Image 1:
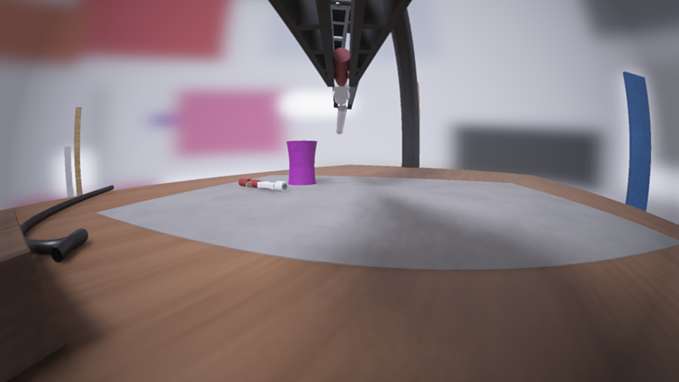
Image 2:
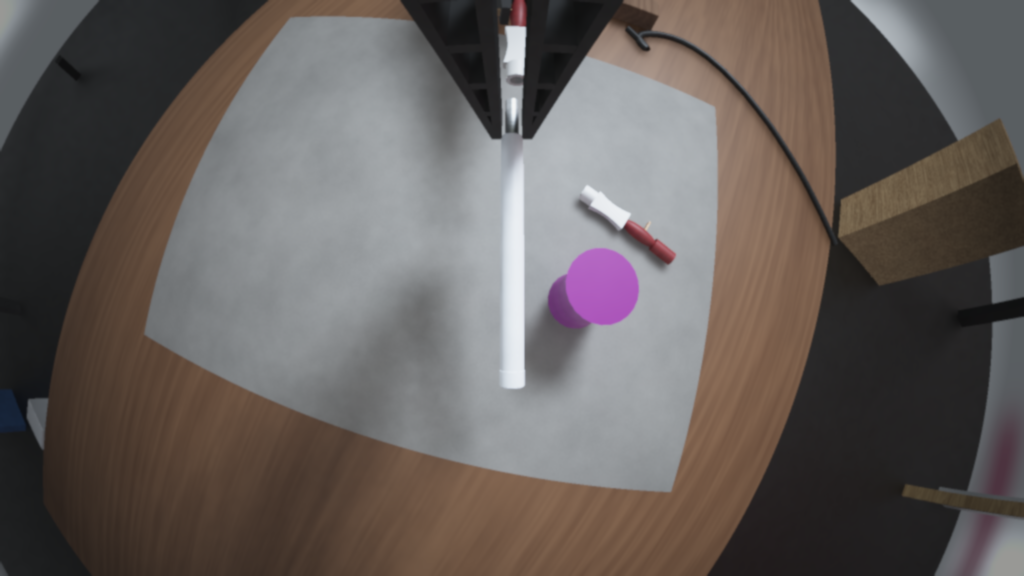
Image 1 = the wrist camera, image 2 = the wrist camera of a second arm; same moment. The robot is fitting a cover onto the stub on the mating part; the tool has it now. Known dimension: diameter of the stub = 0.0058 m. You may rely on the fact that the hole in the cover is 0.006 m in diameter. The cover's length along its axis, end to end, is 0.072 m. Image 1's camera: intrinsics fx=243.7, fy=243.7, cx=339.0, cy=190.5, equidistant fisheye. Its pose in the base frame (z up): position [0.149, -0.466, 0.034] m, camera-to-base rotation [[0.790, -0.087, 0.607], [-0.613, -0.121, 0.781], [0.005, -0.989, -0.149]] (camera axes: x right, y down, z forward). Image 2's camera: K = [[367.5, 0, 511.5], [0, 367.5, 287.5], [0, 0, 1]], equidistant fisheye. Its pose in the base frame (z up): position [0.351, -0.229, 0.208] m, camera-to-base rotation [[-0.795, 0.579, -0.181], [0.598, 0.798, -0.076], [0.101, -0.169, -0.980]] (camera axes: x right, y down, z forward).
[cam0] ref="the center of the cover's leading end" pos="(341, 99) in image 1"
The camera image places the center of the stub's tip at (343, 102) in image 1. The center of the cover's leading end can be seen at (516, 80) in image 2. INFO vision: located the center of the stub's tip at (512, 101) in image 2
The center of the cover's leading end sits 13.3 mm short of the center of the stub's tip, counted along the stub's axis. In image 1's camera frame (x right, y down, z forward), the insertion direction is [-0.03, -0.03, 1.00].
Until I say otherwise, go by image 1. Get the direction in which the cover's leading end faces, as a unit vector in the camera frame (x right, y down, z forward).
[0.00, -0.03, 1.00]

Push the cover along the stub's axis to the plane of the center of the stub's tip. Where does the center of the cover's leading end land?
(340, 104)

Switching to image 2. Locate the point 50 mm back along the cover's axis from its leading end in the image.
(518, 8)

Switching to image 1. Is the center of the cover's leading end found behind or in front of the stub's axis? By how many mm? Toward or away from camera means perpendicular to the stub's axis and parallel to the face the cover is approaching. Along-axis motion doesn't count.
in front, 2.1 mm

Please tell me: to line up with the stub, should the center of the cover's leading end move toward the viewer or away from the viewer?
away

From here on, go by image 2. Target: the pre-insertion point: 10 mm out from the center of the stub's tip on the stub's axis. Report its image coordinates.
(512, 83)

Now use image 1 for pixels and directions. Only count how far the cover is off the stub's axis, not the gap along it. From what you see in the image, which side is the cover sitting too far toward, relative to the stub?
The left

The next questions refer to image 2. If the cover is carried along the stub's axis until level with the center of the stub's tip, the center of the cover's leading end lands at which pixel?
(516, 104)

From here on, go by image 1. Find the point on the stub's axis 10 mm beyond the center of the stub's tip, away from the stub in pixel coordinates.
(343, 98)

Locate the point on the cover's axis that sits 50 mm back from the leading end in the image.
(341, 72)
